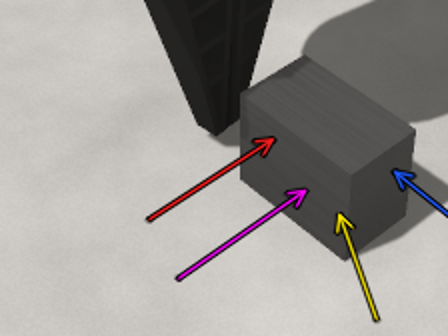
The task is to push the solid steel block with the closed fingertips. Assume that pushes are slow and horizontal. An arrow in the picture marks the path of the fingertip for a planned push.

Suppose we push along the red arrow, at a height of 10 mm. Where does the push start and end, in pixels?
From (149, 219) to (272, 139)

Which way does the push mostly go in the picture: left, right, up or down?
right

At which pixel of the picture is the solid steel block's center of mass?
(324, 155)

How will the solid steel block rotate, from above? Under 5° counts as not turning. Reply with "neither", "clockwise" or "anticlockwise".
clockwise
